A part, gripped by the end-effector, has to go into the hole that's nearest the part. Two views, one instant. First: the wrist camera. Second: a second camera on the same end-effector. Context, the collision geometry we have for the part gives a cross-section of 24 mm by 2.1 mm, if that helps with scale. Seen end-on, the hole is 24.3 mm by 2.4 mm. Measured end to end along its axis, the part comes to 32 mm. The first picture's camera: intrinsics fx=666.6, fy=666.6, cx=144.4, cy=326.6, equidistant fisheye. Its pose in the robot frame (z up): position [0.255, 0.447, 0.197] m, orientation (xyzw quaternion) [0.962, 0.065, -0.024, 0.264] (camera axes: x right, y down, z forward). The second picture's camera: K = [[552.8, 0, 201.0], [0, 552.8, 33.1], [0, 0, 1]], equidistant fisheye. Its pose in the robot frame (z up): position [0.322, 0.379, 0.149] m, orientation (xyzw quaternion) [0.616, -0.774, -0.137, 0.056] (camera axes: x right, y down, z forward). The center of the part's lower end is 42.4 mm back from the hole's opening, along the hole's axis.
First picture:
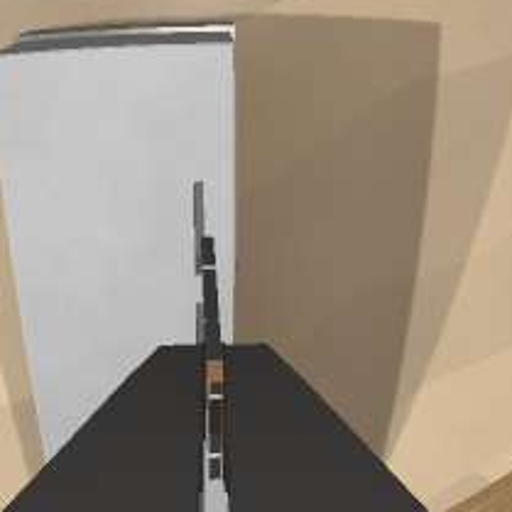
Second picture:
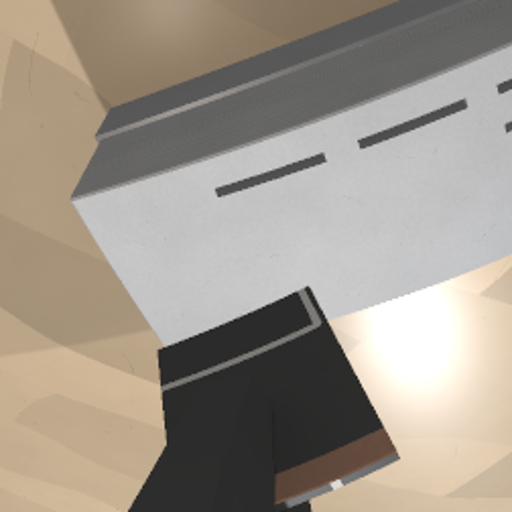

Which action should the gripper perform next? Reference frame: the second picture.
Swing the part's tail end 12° left and 6° away from the camera, pivoting on its leading end. Shift the part 6.0 mm right. Then guide it straight in.
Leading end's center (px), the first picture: (208, 290)
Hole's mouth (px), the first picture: (199, 230)
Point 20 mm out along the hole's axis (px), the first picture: (198, 265)
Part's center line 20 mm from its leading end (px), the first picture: (212, 373)
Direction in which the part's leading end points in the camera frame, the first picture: [0.03, -0.69, 0.72]
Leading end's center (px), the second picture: (235, 323)
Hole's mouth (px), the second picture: (270, 176)
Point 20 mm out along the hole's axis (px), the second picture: (273, 233)
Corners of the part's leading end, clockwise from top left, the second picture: (157, 349), (308, 284), (312, 294), (163, 357)
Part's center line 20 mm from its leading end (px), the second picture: (264, 424)
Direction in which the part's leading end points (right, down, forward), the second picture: [-0.12, -0.16, 0.98]
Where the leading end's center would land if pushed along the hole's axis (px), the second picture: (241, 176)
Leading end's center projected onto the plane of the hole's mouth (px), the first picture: (207, 207)

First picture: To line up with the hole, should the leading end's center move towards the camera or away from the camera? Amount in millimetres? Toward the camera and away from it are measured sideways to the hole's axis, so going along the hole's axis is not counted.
5.7 mm away
